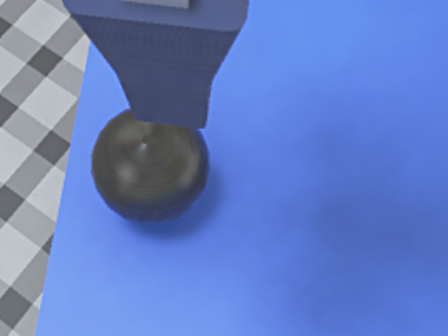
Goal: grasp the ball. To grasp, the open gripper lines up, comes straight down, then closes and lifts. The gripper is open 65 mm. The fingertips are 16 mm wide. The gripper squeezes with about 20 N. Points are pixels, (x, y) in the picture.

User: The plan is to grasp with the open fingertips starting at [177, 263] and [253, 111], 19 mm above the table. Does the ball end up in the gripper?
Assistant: No
